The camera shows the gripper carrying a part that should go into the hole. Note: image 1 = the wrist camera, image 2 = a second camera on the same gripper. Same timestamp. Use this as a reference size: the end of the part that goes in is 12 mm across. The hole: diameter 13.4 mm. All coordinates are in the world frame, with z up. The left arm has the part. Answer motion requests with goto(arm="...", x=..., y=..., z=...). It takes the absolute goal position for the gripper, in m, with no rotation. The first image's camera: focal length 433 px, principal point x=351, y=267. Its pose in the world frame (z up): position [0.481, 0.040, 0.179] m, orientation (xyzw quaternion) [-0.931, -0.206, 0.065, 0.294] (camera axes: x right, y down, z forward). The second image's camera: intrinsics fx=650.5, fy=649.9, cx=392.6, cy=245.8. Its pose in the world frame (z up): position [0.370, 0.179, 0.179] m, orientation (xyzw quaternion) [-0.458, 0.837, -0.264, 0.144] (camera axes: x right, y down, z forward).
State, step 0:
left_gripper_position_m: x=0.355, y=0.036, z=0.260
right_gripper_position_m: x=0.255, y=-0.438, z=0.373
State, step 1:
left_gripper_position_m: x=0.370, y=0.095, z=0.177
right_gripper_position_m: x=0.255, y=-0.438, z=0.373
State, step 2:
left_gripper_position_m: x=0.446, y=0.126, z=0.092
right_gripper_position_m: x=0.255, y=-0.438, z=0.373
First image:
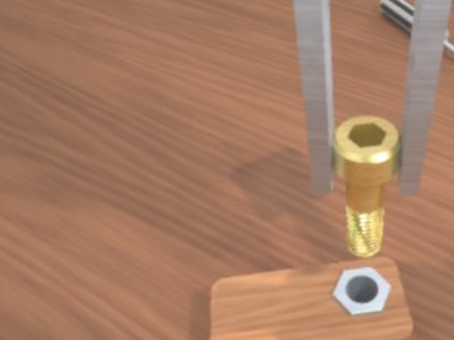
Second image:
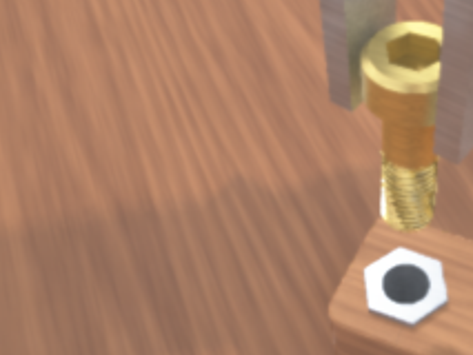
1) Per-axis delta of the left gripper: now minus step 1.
x=0.076, y=0.031, z=-0.085

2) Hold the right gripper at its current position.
goto(arm="right", x=0.255, y=-0.438, z=0.373)
